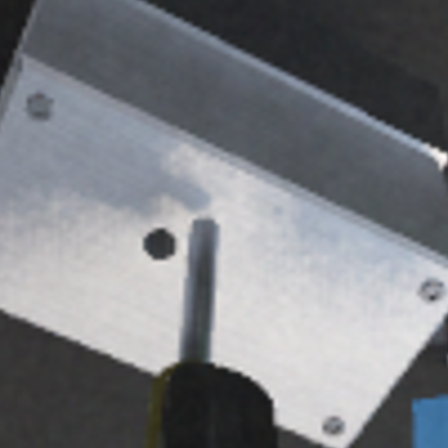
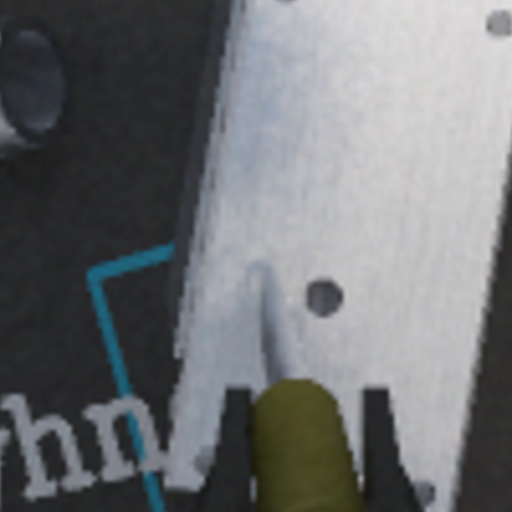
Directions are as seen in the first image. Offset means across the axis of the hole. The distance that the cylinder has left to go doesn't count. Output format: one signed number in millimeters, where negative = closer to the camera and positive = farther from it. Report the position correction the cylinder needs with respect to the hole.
6.8

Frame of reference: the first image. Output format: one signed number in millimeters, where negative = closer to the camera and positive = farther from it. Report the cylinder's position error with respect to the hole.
-6.8

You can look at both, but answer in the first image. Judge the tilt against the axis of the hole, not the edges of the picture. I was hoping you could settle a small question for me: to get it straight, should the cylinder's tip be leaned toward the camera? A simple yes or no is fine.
No

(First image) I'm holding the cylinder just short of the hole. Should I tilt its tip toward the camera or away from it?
Away from the camera.

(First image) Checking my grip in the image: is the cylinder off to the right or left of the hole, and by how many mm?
Right, 6.6 mm

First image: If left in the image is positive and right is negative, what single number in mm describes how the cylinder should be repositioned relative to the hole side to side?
+6.6 mm

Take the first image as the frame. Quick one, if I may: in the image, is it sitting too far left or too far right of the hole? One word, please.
right
